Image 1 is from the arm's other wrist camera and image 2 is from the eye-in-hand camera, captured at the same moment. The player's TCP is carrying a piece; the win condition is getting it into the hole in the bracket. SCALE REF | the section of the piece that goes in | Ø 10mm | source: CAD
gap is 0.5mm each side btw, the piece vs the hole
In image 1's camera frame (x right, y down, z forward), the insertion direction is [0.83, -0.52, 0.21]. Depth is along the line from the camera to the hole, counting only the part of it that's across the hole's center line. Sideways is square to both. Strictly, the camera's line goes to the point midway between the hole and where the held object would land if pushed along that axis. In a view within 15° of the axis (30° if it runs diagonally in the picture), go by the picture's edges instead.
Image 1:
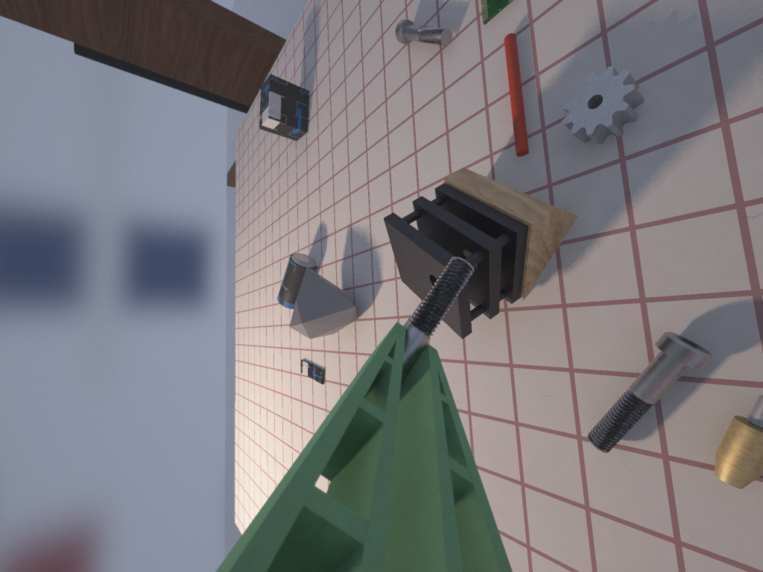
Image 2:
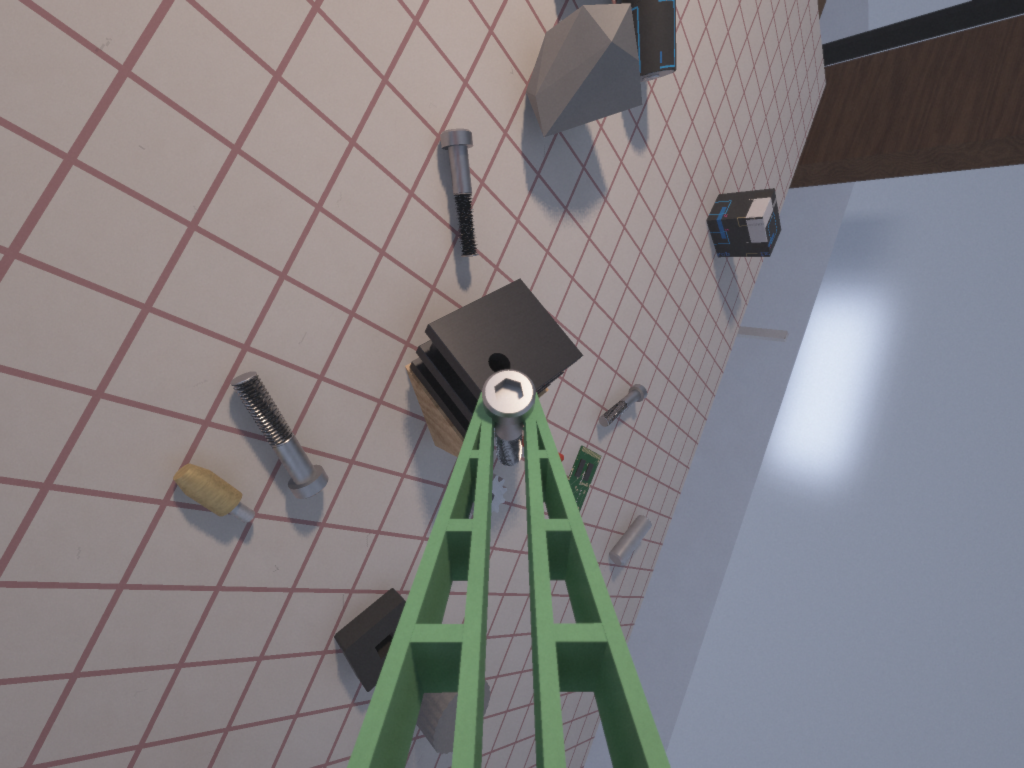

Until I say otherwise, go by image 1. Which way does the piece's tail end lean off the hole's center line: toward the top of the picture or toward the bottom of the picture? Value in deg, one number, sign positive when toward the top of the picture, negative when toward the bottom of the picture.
-22
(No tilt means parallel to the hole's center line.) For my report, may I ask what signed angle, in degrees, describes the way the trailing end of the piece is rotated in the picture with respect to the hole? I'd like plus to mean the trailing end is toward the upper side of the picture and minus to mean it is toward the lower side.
-22°
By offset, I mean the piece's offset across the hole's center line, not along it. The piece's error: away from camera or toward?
Toward the camera.
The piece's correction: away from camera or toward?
Away from the camera.
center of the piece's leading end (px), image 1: [463, 264]
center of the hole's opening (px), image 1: [436, 283]
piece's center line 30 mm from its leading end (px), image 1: [419, 331]
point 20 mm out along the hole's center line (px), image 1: [403, 304]
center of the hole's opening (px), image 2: [499, 363]
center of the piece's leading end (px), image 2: [508, 455]
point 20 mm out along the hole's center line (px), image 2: [517, 341]
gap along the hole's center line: 2.9 mm
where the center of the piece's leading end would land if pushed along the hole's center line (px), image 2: [506, 457]
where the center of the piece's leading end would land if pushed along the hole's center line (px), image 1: [468, 260]
